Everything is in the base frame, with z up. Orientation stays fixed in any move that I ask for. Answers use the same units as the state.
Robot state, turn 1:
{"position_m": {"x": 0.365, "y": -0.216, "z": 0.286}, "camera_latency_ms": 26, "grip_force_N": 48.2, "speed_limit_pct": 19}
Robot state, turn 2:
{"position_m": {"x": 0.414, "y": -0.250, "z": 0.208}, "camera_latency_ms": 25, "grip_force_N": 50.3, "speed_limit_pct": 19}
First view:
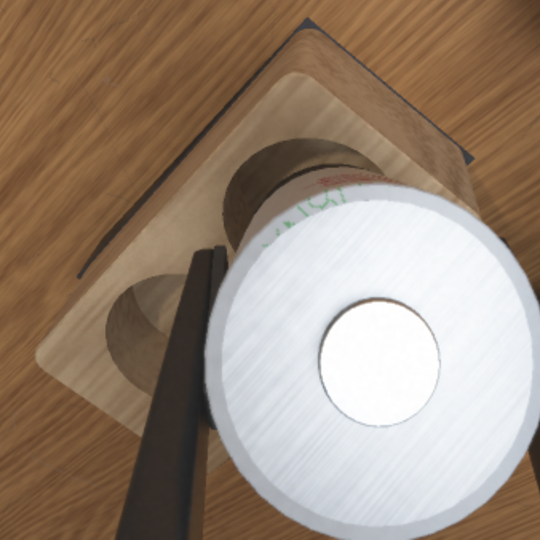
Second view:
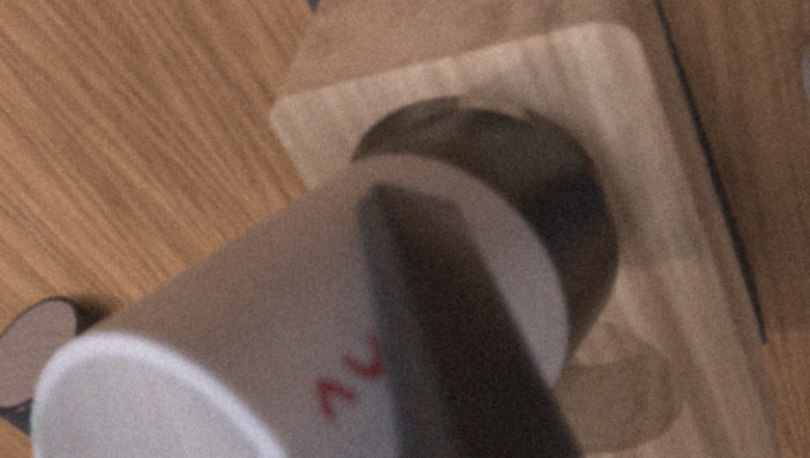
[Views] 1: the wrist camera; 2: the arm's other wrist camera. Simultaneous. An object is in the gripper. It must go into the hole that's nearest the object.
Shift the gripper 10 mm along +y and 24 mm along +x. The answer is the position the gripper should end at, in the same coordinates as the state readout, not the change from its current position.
{"x": 0.438, "y": -0.240, "z": 0.208}
